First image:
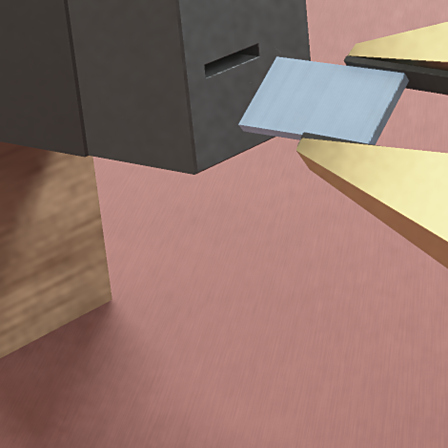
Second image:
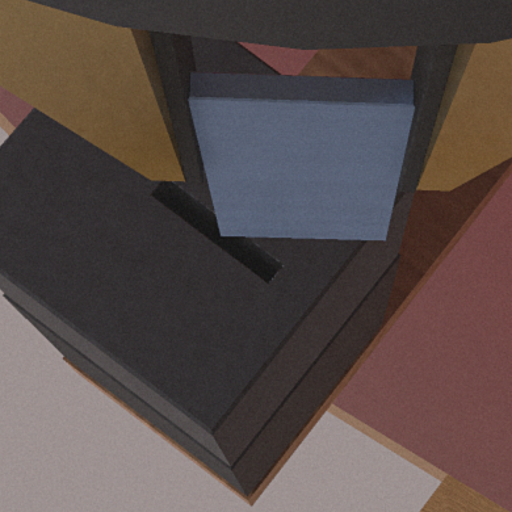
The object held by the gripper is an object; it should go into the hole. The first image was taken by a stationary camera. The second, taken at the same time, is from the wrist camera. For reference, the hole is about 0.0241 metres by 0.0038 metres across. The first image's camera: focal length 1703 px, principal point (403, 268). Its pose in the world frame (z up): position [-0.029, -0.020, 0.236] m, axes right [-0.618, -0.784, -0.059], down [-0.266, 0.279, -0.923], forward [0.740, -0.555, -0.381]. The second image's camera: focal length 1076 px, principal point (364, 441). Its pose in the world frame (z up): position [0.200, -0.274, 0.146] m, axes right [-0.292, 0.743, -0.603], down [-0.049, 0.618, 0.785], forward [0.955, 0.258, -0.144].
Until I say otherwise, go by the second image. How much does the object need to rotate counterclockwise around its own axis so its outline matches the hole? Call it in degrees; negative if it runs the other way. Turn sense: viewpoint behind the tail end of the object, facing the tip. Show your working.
Across its tip, its midline runs from (221, 226) to (385, 230)
Matched to the hole, that would run from (238, 179) to (369, 277)
So it's rolled about 36° counterclockwise
Answer: -36
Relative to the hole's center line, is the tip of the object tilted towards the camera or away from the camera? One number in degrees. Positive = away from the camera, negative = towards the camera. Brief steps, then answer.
Tip at (303, 228)
30 mm back along its center line: (302, 139)
If it were straight, that would be at (302, 139)
The difference has a component of 0.0 px away from the camera
At about 8.34 px/mm, that's 0.0 / 8.34 = 0.0 mm
Its tail end leans asin(0.0 / 30) = 0° that way
Answer: 0
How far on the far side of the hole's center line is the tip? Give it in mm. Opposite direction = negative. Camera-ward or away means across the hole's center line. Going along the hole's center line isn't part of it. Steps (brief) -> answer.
The second image: tip at (303, 228), hole at (217, 229)
The first image: tip at (259, 93), hole at (232, 60)
Let g be the gap along the axis, d the offset away from the second image's camera, and s the offset to the right in the second image
s ≈ 13.0 mm
In the second image it looks -2.5 mm out along the axis: 0.34 g + 0.94 d - 0.1 s = -2.5
In the first image it looks 8.3 mm out along the axis: 0.78 g + 0.57 d - 0.27 s = 8.3
Solving: g = 21.8 mm, d = -9.2 mm
Answer: -9.2
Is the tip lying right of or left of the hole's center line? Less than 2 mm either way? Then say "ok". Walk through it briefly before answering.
Tip at (303, 228), hole at (217, 229)
Gap along the axis ≈ 22.1 mm
Pushed straight in, it lands at (304, 274)
Its miss has a component of 80.3 px right
Scale that way ≈ 6.18 px/mm
Offset = 80.3 / 6.18 = 13.0 mm
Answer: right
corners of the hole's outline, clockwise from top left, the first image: (204, 65), (258, 43), (259, 56), (206, 78)
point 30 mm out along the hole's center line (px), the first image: (316, 71)
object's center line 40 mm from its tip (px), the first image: (380, 111)
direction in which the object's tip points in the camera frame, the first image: [-0.83, -0.17, 0.54]
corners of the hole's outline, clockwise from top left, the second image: (166, 176), (283, 264), (268, 282), (151, 194)
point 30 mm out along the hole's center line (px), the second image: (198, 154)
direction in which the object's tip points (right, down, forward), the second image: [-0.05, 0.14, 0.99]
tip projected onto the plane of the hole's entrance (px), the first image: (197, 84)
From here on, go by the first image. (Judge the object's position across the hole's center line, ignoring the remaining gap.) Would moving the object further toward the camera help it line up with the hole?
No
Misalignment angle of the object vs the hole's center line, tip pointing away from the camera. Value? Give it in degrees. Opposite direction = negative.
0
